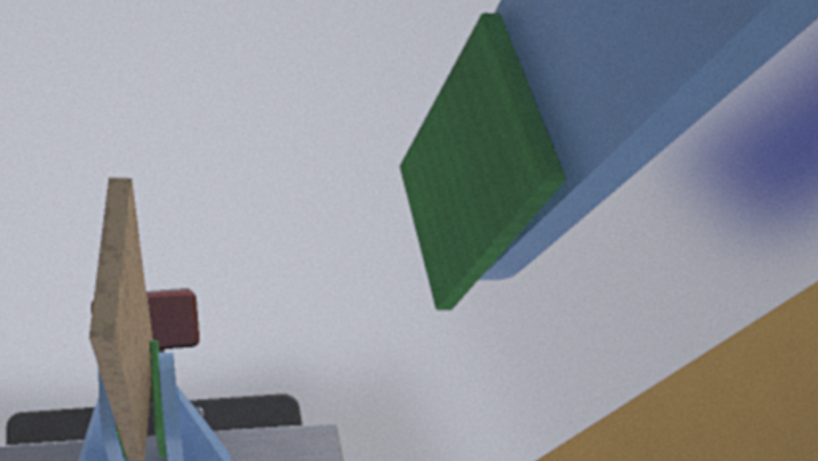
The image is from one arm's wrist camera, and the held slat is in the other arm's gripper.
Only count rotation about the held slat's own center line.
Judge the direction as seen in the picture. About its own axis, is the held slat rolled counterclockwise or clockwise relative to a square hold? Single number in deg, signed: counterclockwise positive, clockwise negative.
-8
